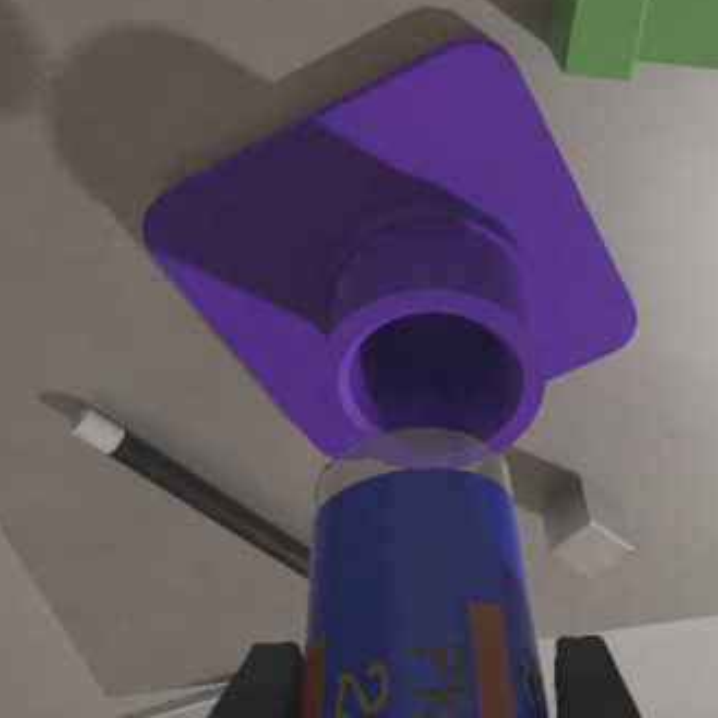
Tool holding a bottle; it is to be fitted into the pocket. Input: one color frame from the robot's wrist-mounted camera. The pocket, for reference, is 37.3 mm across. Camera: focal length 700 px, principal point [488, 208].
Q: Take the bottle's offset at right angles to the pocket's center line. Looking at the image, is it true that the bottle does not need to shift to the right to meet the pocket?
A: No
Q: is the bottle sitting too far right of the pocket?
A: no
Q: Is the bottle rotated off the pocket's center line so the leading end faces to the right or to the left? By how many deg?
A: 6° left
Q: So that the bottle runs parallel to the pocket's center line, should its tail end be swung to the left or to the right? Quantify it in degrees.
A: 6° left
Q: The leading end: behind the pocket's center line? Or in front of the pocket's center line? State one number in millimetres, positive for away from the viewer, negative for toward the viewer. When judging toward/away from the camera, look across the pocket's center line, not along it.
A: 0.2
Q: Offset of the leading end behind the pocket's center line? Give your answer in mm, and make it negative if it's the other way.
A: 0.2
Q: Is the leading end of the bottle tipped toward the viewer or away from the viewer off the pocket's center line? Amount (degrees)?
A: 13° toward
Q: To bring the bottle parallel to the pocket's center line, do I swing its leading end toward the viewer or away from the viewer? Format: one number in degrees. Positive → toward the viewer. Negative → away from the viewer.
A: -13
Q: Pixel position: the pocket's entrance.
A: [431, 386]
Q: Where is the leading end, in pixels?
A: [412, 476]
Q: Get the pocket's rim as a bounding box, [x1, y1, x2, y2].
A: [347, 317, 514, 448]
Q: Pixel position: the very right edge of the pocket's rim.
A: [514, 388]
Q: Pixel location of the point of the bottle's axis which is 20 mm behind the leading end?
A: [418, 586]
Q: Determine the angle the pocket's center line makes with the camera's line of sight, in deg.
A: 40
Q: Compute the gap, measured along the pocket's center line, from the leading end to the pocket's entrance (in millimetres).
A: 25.5
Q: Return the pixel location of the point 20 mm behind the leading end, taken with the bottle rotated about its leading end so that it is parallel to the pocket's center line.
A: [407, 571]
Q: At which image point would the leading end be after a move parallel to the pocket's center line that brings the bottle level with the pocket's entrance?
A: [417, 387]
